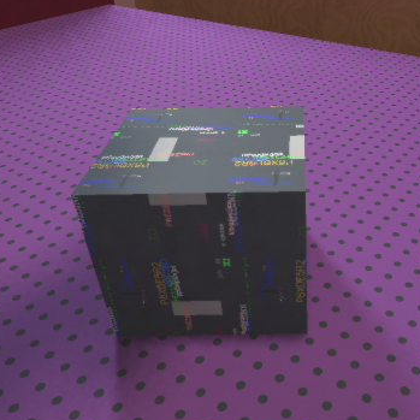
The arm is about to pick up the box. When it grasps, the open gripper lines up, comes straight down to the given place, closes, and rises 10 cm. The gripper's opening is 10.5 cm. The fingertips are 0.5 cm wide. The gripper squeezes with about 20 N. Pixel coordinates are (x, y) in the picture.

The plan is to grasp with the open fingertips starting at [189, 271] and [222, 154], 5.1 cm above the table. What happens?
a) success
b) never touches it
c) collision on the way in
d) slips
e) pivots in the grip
a
